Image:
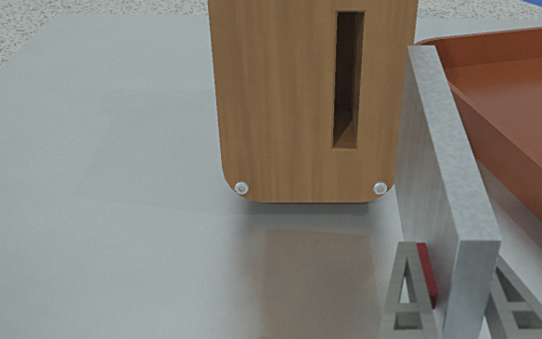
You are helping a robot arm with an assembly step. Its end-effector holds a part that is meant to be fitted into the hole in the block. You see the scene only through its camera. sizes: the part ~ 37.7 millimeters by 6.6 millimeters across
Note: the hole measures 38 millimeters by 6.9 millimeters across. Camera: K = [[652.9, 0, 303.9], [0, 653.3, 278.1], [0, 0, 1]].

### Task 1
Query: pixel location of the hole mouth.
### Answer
(347, 85)
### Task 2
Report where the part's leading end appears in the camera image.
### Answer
(412, 118)
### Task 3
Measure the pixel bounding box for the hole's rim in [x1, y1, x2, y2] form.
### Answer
[332, 12, 364, 149]
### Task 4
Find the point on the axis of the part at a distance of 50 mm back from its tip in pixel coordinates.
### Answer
(440, 237)
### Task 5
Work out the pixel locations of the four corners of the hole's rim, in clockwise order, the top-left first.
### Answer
(337, 12), (364, 12), (356, 149), (332, 149)
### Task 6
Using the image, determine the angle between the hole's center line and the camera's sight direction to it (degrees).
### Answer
23°
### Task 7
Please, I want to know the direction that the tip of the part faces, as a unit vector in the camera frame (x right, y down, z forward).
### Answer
[0.01, -0.66, 0.75]
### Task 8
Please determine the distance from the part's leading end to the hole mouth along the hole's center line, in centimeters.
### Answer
1.36 cm
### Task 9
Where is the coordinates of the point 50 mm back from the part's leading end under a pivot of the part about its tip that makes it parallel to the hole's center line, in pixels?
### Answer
(445, 230)
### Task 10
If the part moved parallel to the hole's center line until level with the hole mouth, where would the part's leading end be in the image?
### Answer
(406, 96)
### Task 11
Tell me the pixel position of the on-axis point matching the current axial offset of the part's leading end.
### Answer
(350, 107)
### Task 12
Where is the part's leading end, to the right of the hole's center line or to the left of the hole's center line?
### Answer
Right
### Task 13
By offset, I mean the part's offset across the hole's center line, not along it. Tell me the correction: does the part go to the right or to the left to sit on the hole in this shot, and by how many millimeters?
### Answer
To the left, 14.7 millimeters
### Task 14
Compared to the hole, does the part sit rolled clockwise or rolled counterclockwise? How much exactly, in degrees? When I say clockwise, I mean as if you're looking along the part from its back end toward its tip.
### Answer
Counterclockwise, 1°
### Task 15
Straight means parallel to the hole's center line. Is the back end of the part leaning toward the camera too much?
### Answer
No
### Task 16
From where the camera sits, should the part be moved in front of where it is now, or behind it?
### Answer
in front
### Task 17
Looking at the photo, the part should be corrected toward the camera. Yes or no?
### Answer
Yes
